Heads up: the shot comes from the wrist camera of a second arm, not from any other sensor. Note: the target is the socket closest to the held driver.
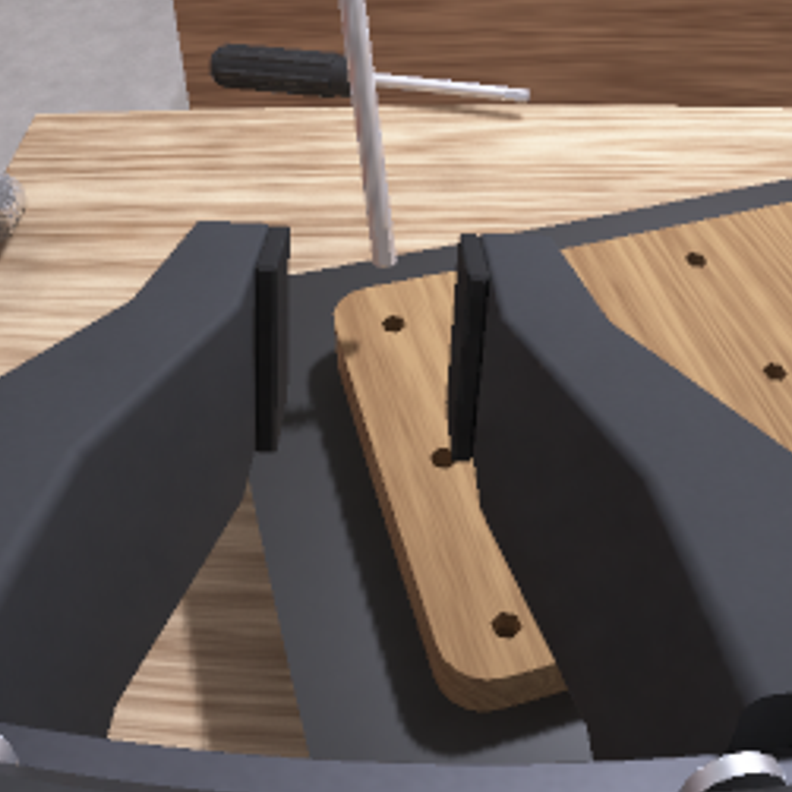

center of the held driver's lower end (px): (385, 264)
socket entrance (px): (393, 324)
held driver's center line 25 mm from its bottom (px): (372, 164)
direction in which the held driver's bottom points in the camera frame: [0.12, 0.94, 0.32]
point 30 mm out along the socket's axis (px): (391, 233)
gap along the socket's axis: 19.7 mm
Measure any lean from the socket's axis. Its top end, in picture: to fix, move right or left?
right
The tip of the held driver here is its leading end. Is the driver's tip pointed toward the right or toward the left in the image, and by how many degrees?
Toward the right, 5°
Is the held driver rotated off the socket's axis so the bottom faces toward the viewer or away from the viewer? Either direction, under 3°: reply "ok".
toward
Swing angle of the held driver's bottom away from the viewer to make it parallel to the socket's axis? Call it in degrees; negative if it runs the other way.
20
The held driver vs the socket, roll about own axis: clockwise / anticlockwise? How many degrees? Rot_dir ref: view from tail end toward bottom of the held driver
Can't tell exactly from this view: probably between 14° anticlockwise and 59° anticlockwise. A closer look or another angle would help.
